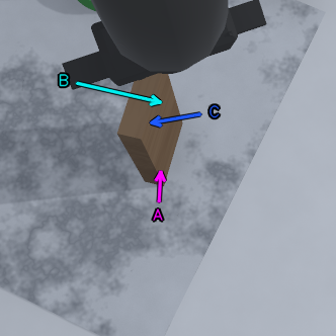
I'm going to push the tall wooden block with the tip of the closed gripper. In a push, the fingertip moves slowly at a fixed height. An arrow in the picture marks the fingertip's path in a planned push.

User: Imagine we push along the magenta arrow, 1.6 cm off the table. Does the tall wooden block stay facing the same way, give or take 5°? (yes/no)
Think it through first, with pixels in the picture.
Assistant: The push goes from [159, 201] to [160, 172].
In the picture, it goes mostly up.
The center of mass is at [153, 127]. Projected to the push's height, it's at [161, 145].
The push's line passes through the center of mass.
Pushing up, through the center of mass, slides it with almost no turn.
Answer: yes
